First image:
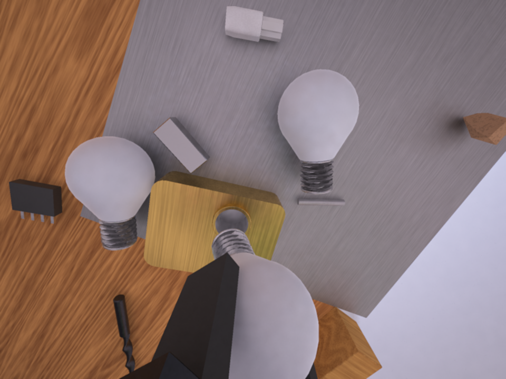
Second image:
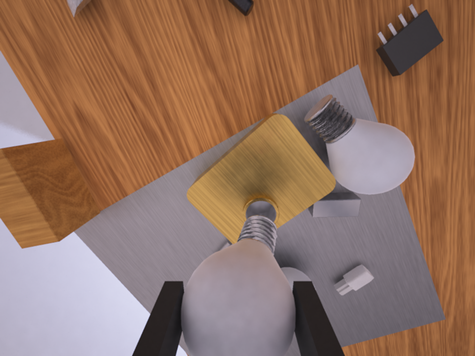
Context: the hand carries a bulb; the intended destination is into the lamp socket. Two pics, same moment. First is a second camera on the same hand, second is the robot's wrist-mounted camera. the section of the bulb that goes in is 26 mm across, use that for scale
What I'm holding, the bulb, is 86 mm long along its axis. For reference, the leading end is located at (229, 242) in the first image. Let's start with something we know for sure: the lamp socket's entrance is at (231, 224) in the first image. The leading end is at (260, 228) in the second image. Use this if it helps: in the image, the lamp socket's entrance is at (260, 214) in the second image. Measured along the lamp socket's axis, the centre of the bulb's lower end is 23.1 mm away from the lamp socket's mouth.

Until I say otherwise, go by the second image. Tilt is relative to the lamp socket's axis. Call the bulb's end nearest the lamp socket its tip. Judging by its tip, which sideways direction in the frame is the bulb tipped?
Right

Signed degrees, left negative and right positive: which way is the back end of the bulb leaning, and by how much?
-14°

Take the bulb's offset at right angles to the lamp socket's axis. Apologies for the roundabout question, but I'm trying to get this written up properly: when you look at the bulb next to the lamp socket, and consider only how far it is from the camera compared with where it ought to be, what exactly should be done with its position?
Move it farther from the camera

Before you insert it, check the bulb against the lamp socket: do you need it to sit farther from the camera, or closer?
Farther

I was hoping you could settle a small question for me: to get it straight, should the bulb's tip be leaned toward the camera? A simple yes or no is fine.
No

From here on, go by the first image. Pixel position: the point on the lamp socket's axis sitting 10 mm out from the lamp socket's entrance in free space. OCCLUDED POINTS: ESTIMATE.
(231, 230)

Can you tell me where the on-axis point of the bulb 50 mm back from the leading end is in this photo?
(251, 304)

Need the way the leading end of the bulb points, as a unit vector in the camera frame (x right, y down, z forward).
[-0.31, -0.41, 0.86]

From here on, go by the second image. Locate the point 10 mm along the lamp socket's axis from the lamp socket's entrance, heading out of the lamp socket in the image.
(261, 221)

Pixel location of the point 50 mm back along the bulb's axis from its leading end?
(242, 289)

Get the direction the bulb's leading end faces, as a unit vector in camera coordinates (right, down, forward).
[0.29, -0.45, 0.84]

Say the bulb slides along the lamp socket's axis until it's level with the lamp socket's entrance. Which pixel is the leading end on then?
(259, 212)

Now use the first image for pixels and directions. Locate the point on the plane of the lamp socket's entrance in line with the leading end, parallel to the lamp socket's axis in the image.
(230, 226)
